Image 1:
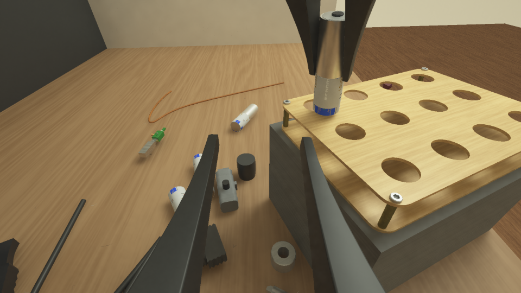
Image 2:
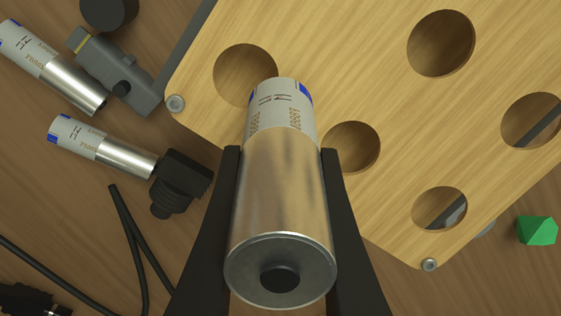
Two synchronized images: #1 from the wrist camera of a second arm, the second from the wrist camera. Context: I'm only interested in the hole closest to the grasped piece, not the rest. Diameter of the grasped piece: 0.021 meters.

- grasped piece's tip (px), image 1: [325, 108]
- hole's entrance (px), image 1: [315, 105]
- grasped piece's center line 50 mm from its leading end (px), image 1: [333, 47]
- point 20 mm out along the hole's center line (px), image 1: [318, 83]
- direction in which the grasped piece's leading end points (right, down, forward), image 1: [0.09, 0.73, 0.68]
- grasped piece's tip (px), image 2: [280, 106]
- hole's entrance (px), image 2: [245, 77]
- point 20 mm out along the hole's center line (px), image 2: [240, 96]
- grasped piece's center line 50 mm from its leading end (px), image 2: [280, 205]
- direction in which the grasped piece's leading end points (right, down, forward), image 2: [0.00, -0.55, 0.84]
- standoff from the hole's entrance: 4.0 mm
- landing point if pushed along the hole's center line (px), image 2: [280, 102]
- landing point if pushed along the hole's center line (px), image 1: [325, 112]
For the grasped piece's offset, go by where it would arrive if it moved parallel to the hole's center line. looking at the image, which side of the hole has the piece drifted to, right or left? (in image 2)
right
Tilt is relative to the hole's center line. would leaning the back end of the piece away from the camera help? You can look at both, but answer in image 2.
no
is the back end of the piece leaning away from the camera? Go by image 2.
yes
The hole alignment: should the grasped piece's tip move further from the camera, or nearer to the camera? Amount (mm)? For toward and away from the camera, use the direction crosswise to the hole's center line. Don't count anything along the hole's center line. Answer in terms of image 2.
nearer, 7.2 mm
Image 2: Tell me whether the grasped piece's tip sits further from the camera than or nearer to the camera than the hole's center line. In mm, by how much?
further, 7.2 mm
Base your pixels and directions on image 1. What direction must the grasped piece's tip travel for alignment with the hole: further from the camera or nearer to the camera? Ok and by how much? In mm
further, 11.3 mm
